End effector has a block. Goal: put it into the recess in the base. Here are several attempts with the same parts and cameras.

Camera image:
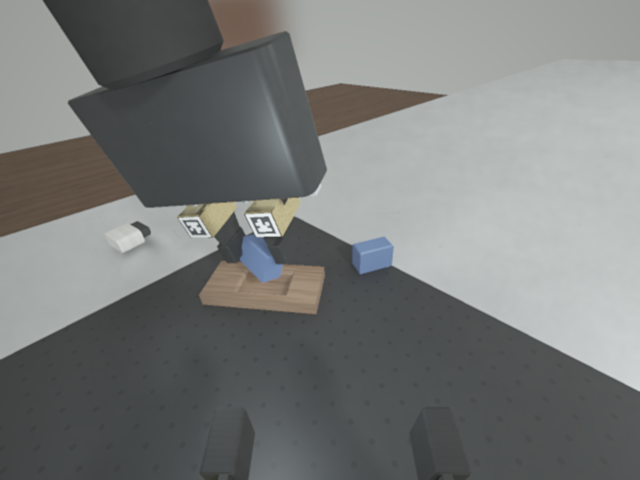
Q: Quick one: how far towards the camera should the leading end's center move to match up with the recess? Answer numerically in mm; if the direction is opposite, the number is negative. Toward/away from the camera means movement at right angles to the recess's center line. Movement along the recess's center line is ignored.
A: -3.6
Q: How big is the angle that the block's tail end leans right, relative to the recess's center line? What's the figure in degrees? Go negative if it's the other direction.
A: 19
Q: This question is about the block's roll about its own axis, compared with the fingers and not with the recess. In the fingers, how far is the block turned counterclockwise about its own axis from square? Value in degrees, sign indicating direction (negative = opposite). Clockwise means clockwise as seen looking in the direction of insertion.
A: -25
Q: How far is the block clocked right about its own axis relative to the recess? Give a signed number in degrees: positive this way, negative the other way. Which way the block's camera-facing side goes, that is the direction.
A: -37
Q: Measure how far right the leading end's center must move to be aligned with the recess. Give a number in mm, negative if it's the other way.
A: 2.1
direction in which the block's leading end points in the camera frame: [-0.25, 0.85, 0.46]

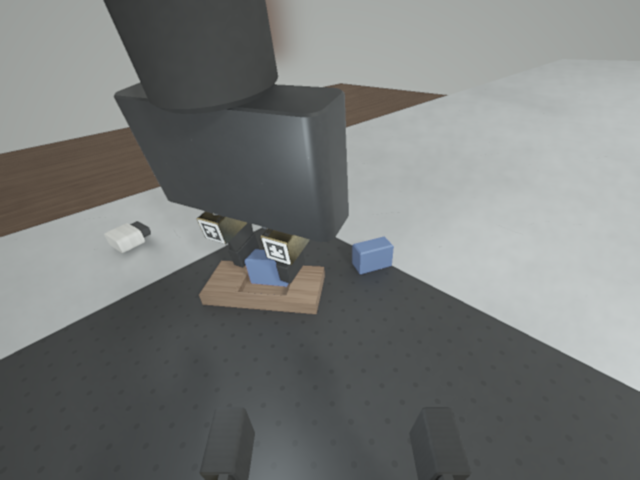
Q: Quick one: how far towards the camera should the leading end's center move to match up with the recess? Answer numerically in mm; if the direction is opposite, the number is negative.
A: -3.8
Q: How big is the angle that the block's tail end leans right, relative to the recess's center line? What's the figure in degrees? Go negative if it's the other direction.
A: -3
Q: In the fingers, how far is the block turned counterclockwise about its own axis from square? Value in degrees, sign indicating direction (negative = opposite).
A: 9
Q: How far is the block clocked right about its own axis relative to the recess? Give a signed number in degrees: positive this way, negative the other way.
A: -8
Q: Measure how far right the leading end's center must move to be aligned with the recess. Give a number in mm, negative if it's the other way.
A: -6.0
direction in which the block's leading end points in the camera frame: [0.13, 0.88, 0.46]

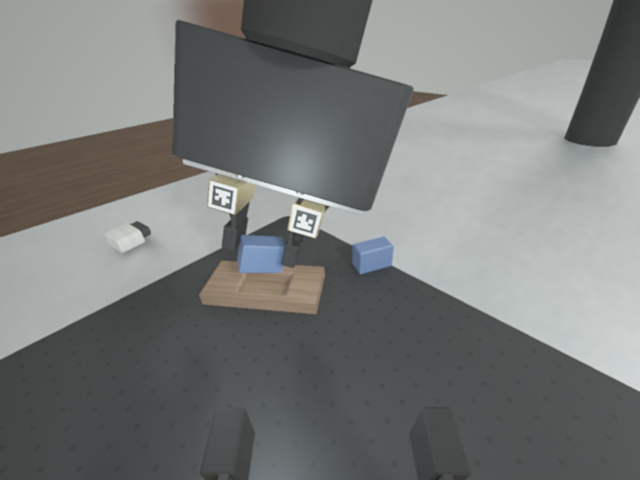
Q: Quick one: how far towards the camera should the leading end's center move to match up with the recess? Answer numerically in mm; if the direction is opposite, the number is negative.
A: -6.2
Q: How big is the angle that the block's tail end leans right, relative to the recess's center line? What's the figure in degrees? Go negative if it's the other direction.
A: 18
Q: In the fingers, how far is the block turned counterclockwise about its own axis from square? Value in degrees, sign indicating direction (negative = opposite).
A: 28
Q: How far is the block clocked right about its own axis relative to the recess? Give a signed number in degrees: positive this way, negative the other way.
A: 28
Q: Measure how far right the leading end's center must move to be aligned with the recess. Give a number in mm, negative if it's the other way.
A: 1.9
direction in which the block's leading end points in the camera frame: [-0.24, 0.86, 0.45]

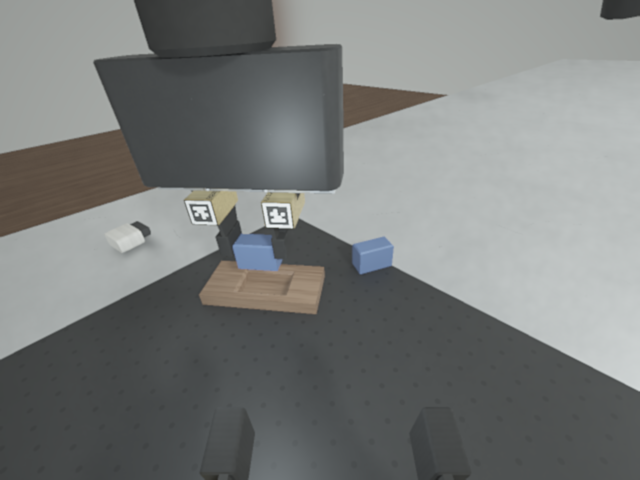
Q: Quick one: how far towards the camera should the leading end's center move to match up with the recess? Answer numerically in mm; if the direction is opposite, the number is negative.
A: 0.0
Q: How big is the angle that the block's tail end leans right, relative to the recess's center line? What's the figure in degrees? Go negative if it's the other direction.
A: 0
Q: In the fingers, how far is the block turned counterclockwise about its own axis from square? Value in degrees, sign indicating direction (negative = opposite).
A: 0
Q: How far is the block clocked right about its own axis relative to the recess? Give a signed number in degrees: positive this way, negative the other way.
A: 0
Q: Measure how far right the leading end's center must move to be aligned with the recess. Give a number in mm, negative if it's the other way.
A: 0.0
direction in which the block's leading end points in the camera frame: [0.05, 0.82, 0.57]

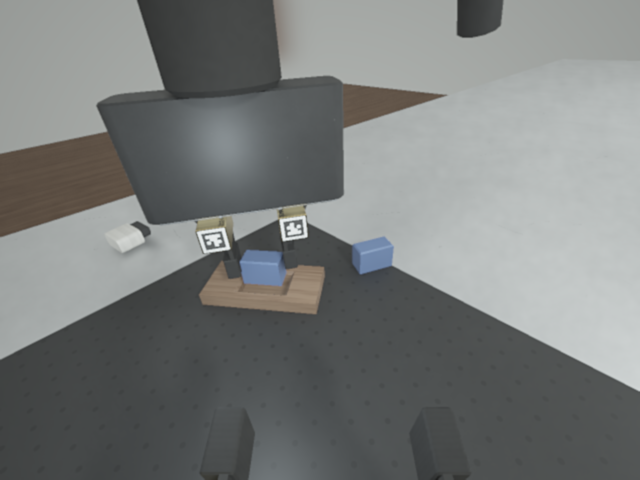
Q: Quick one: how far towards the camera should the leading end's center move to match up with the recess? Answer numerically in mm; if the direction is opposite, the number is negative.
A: 2.1
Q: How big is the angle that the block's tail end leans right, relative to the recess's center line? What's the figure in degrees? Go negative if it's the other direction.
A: 0
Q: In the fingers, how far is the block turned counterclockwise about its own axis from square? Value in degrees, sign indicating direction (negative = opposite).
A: -20
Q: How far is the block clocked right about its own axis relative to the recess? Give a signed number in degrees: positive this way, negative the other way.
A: 0
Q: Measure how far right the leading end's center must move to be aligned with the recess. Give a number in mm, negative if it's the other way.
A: -1.0
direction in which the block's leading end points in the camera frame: [0.05, 0.82, 0.57]

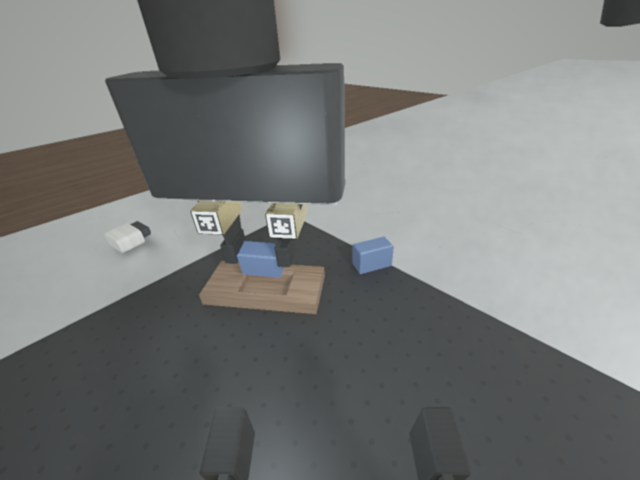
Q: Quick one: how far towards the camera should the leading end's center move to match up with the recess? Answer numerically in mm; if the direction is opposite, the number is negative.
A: 3.4
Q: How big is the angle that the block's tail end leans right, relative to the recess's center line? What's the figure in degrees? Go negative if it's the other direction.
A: -2
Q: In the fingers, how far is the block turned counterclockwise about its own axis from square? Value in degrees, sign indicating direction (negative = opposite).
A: 0
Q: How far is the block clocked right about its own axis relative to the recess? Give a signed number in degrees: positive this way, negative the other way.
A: 0
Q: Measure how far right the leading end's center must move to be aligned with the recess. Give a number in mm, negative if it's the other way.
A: -1.6
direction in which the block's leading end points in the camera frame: [0.04, 0.73, 0.68]

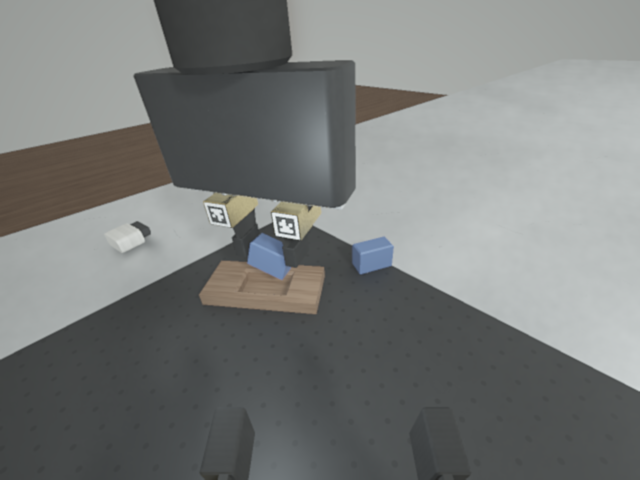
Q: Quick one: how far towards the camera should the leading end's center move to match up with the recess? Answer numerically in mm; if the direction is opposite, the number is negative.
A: 3.2
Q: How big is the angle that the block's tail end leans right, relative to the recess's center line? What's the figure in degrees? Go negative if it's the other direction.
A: 16
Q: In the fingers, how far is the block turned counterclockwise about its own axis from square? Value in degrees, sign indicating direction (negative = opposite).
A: 1
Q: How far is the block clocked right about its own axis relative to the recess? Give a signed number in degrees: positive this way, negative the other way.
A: -12
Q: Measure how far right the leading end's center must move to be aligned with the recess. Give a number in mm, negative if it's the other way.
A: -5.0
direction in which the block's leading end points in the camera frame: [-0.25, 0.77, 0.59]
